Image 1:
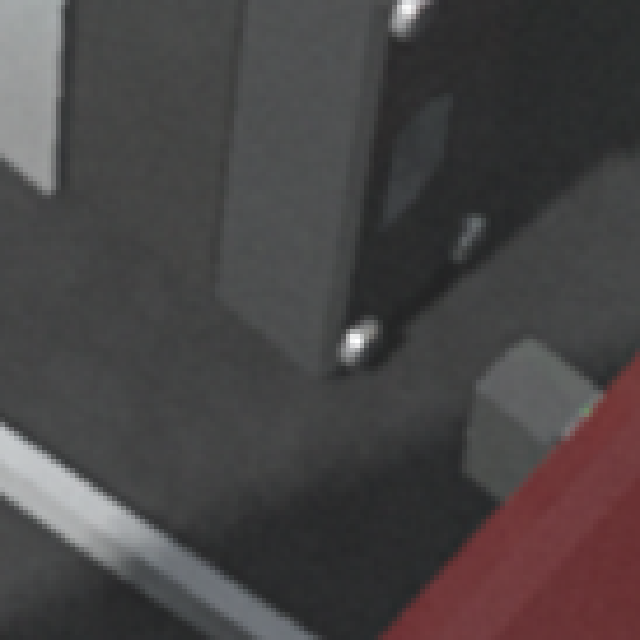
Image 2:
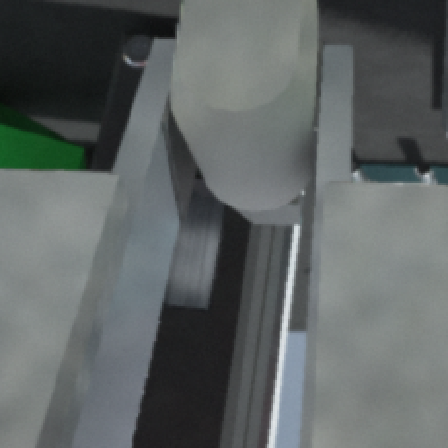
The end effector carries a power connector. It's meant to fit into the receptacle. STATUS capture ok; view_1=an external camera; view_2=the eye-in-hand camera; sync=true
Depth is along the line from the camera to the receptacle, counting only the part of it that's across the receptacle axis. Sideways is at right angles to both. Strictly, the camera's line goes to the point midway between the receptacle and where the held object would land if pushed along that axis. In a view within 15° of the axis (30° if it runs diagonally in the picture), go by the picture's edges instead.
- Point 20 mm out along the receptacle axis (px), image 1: [540, 247]
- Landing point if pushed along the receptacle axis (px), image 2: [277, 199]
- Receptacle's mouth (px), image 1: [418, 154]
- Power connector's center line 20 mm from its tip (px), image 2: [256, 101]
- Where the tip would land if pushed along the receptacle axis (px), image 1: [334, 268]
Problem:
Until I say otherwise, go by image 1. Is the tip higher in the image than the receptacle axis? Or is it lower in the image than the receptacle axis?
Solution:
Lower
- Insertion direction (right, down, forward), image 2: [0.00, 0.39, 0.92]
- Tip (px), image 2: [266, 152]
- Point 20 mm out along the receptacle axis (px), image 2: [161, 211]
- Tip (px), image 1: [496, 396]
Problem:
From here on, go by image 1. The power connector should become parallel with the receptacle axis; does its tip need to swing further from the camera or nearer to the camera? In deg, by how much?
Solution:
0.2° nearer
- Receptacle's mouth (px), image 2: [184, 239]
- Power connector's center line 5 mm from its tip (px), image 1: [528, 421]
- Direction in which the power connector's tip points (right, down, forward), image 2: [-0.01, 0.39, 0.92]
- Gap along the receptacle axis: 26.6 mm
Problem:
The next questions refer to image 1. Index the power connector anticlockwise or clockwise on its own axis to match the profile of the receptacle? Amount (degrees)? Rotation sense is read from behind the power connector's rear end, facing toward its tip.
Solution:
3.6° clockwise
